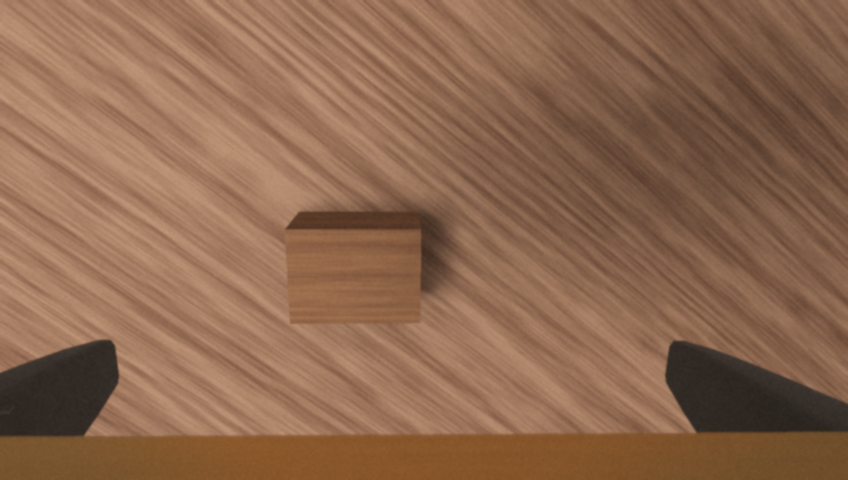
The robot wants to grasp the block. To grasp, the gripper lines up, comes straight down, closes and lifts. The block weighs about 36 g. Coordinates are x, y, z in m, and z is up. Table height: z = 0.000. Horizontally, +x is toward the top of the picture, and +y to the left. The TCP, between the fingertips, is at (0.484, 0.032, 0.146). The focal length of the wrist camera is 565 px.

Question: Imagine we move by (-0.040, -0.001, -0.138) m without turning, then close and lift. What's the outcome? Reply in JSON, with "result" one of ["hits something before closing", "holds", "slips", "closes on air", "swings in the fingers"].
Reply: {"result": "holds"}

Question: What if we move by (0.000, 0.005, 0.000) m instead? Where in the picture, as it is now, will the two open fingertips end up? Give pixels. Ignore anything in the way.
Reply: (89, 361) and (640, 361)
